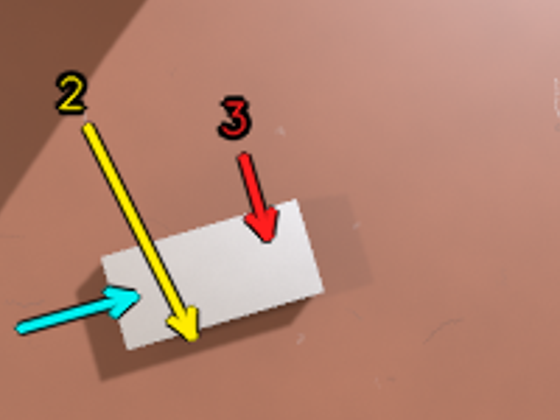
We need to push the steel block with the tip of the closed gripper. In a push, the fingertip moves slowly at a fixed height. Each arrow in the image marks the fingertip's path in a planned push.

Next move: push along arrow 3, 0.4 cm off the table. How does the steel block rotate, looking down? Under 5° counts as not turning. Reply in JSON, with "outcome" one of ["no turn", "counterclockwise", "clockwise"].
{"outcome": "clockwise"}
